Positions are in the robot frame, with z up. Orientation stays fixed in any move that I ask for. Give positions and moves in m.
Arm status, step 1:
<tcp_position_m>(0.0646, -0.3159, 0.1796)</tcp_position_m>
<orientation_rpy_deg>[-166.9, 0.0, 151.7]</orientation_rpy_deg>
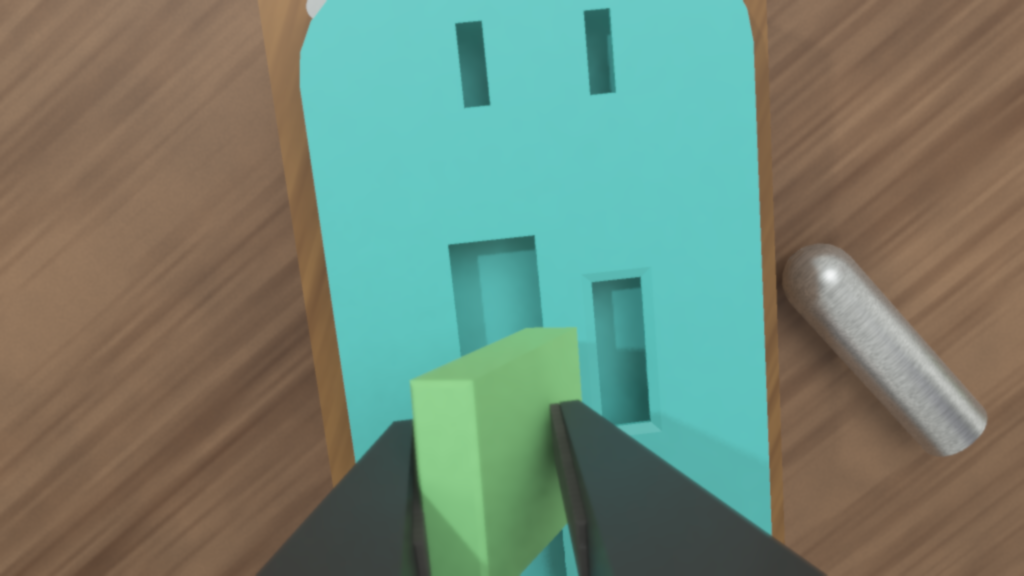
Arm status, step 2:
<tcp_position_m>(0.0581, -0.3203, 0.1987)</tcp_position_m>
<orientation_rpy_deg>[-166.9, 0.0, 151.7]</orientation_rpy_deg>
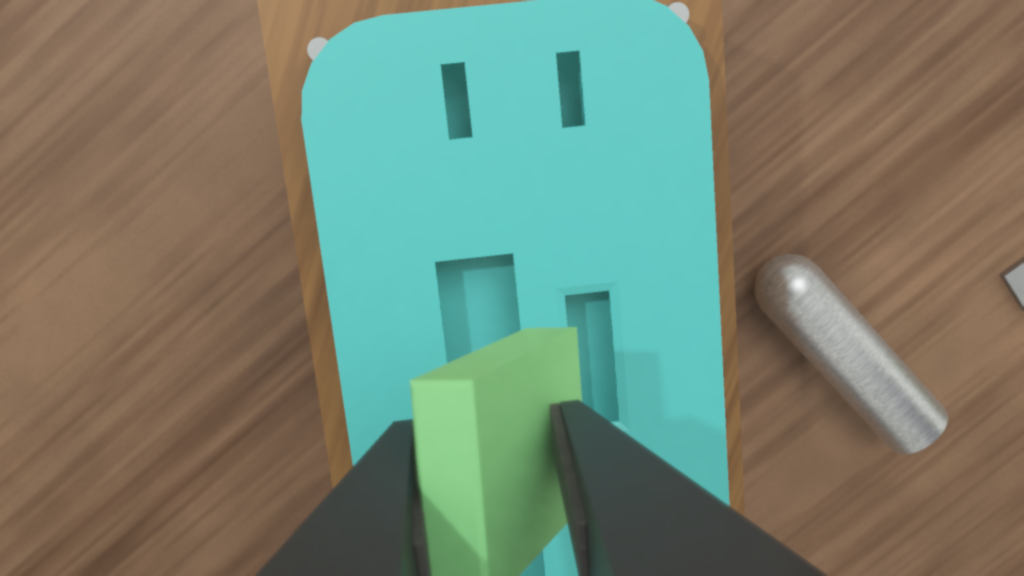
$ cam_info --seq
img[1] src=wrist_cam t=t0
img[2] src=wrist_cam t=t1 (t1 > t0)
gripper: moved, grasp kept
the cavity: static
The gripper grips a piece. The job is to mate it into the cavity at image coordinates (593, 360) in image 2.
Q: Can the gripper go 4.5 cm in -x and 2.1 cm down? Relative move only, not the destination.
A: (-0.0450, 0.0000, -0.0210)
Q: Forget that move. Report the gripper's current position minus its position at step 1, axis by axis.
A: (-0.0065, -0.0044, 0.0191)
